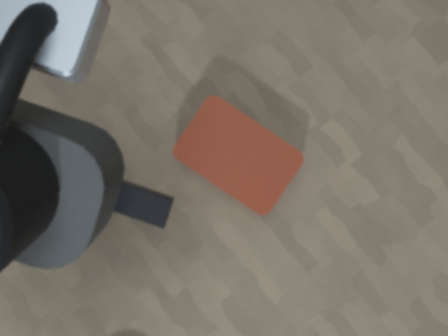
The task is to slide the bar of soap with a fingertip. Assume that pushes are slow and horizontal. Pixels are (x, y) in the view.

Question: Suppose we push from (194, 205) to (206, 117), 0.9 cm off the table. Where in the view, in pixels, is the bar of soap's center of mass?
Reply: (238, 155)

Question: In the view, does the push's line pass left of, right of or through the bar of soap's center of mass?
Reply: Left of it

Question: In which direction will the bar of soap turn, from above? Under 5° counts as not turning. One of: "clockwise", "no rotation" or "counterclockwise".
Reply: clockwise
